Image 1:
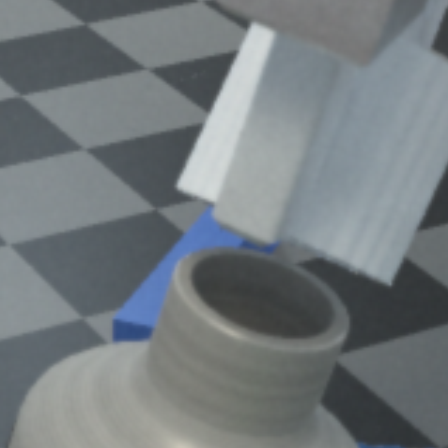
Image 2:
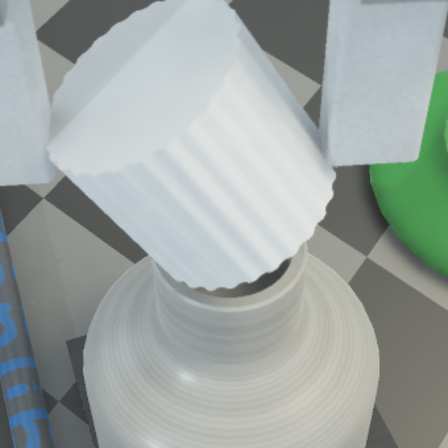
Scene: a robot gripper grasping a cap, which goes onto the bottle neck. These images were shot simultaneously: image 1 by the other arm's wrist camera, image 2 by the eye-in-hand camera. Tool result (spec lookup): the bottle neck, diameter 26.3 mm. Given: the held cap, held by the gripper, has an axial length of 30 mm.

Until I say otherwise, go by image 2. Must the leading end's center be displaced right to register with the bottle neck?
no
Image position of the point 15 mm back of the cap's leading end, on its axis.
(192, 143)
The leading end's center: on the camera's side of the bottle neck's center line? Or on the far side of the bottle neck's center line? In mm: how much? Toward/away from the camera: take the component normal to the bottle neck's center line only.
far side, 0.2 mm
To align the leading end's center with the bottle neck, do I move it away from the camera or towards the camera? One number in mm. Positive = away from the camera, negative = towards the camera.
-0.2
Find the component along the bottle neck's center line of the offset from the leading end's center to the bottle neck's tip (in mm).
11.0 mm
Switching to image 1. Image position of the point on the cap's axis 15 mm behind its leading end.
(328, 139)
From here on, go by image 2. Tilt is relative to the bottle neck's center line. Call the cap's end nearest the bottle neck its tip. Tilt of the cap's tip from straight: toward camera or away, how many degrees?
Away, 2.8°
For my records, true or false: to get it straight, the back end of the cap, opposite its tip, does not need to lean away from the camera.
False
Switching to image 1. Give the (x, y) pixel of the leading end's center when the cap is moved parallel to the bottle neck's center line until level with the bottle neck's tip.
(258, 300)
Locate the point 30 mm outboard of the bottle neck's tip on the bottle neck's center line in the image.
(330, 114)
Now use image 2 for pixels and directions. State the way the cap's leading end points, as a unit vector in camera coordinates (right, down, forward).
[0.53, 0.58, 0.62]
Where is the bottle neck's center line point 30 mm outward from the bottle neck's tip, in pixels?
(227, 111)
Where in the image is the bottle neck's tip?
(228, 245)
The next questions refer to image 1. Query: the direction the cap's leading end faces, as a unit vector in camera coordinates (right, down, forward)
[-0.42, 0.91, 0.04]
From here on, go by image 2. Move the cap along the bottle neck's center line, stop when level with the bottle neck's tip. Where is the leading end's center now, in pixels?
(240, 244)
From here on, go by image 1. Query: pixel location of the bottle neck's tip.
(262, 295)
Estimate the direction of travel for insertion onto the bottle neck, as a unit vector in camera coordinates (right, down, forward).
[-0.25, 0.82, 0.51]
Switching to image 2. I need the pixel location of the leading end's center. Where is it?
(241, 200)
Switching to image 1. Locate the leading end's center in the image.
(282, 236)
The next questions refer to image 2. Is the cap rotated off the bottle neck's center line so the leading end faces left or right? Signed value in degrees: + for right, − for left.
29.1
